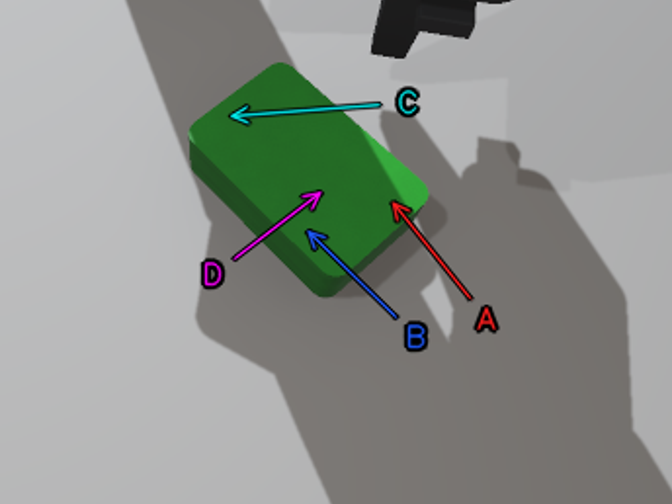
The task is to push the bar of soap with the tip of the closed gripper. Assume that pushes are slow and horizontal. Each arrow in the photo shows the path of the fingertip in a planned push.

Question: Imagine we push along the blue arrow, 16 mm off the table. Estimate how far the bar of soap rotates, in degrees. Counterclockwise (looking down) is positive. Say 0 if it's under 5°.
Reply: -15
